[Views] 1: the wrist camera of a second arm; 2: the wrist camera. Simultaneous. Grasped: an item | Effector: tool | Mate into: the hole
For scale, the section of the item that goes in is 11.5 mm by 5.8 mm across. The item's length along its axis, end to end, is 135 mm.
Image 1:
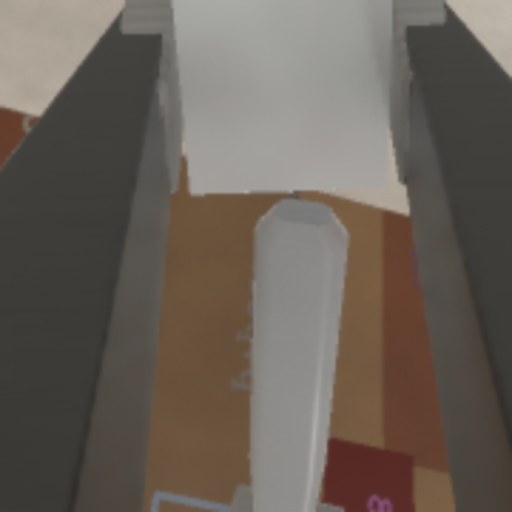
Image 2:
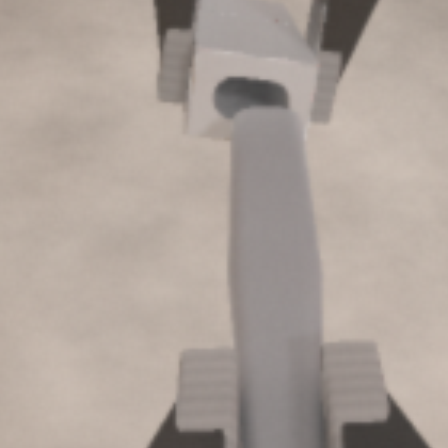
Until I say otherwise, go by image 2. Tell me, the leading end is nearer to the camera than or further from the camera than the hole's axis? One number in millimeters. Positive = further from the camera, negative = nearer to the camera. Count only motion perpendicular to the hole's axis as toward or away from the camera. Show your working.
Image 2: leading end at (266, 116), hole at (251, 100)
Image 1: leading end at (303, 211), hole at (287, 145)
Let g be the gap along the axis, d the offset away from image 2's camera, and s the offset to the right in image 2
s ≈ 1.6 mm
In image 2 it looks 3.2 mm out along the axis: 0.26 g + 0.96 d - 0.02 s = 3.2
In image 1 it looks 7.8 mm out along the axis: 0.76 g - 0.59 d + 0.29 s = 7.8
Solving: g = 10.1 mm, d = 0.6 mm
So: 0.6
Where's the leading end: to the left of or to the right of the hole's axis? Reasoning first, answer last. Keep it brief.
Leading end at (266, 116), hole at (251, 100)
Gap along the axis ≈ 10.1 mm
Pushed straight in, it lands at (261, 101)
Its miss has a component of 9.0 px to the right
Scale that way ≈ 5.79 px/mm
Offset = 9.0 / 5.79 = 1.6 mm
So: Right
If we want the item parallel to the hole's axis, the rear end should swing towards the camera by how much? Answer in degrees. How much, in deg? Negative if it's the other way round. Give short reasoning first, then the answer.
Leading end at (266, 116)
50 mm back along its center line: (273, 257)
If it were straight, that would be at (303, 227)
The difference has a component of 20.4 px further from the camera
At about 7.51 px/mm, that's 20.4 / 7.51 = 2.7 mm
Its rear end leans asin(2.7 / 50) = 3° that way, so its leading end points nearer to the camera
So: 3
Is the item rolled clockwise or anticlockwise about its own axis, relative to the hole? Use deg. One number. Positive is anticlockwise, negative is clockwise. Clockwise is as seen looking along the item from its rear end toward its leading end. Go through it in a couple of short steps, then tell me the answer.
Across its leading end, its midline runs from (245, 116) to (287, 116)
Matched to the hole, that would run from (245, 113) to (287, 120)
So it's rolled about 9° anticlockwise
So: 9
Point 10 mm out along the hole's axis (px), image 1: (289, 210)
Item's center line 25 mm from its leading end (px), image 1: (294, 338)
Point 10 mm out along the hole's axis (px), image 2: (256, 116)
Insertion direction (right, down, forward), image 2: [-0.09, -0.40, 0.91]
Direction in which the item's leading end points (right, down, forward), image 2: [-0.01, -0.48, 0.88]
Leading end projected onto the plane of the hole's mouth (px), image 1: (301, 146)
